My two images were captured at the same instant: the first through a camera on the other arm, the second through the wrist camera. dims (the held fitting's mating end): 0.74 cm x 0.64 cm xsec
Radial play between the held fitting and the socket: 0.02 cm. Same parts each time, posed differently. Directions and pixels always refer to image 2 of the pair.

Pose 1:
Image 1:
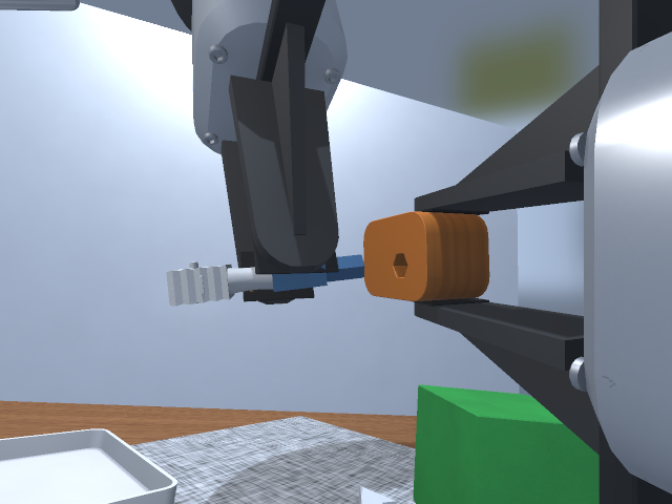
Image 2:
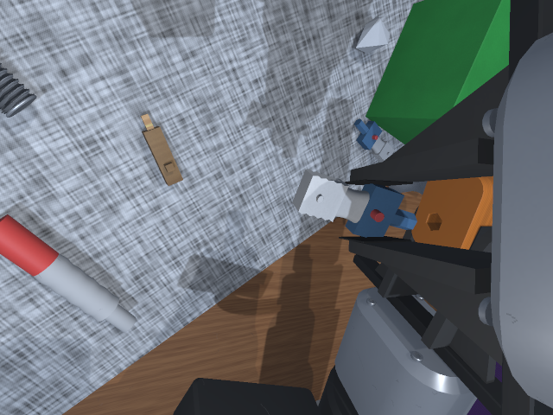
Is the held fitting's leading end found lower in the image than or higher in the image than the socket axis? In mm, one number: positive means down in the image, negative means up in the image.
0.0
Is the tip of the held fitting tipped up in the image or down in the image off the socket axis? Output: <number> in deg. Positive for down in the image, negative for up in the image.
13
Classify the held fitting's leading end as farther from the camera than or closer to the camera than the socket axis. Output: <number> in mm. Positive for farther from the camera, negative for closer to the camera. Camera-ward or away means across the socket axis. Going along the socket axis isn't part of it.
-0.1
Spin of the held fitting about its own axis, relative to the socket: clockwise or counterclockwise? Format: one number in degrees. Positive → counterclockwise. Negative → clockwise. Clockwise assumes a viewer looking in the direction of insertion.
0
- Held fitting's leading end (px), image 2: [410, 222]
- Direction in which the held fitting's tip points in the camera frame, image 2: [0.91, 0.24, 0.34]
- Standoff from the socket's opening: 12.5 mm

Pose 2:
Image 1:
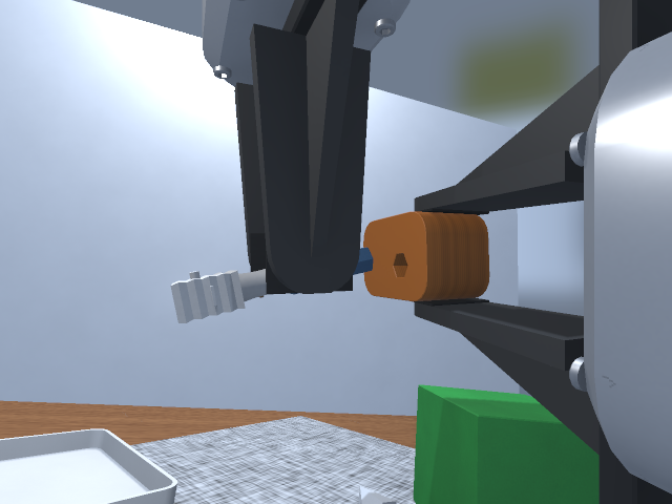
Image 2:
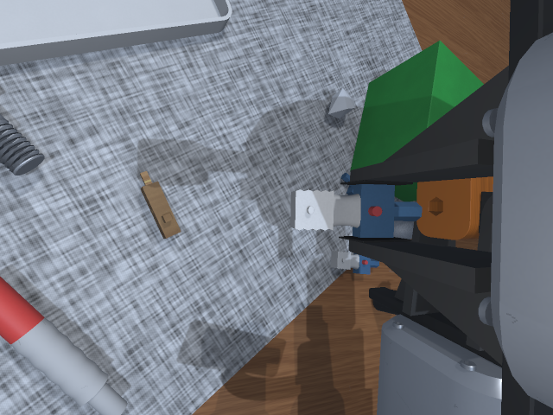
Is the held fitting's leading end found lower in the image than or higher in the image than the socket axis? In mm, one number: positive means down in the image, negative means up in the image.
2.2
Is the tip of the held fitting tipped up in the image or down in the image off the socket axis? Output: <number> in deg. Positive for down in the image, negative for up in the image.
0
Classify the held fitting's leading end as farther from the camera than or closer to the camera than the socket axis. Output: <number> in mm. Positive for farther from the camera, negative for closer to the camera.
-2.0
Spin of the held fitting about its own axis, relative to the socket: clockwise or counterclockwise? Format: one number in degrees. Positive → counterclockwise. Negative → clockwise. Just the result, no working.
0
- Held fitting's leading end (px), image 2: [416, 211]
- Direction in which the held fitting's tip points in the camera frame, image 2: [0.99, 0.02, 0.16]
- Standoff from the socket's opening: 11.7 mm

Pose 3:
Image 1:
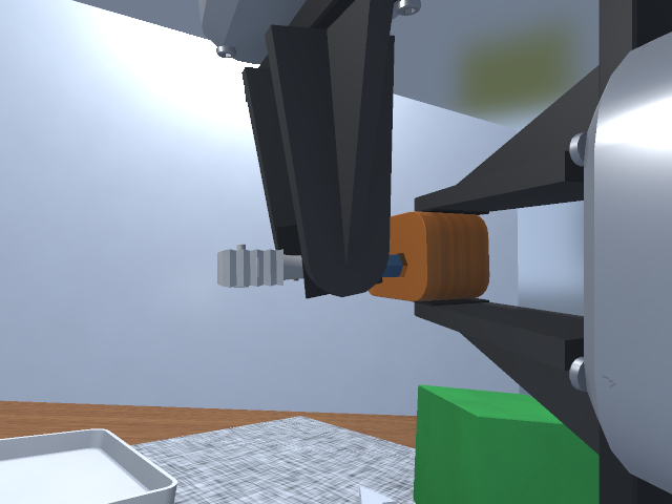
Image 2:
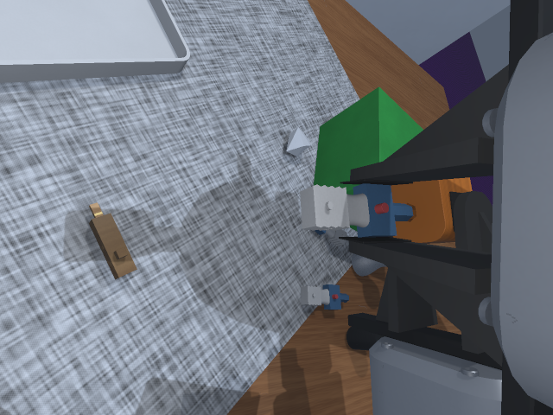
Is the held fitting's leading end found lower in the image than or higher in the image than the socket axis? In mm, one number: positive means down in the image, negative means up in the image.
0.0
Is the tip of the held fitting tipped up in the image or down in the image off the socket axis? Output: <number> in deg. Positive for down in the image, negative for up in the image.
0
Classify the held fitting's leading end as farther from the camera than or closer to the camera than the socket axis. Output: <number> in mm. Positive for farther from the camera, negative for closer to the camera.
0.0
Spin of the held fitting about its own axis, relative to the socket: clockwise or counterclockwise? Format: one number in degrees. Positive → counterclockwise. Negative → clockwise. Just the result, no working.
0
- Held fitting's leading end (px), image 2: [406, 212]
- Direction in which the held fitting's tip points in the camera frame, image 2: [0.87, 0.04, 0.48]
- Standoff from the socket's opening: 1.2 mm
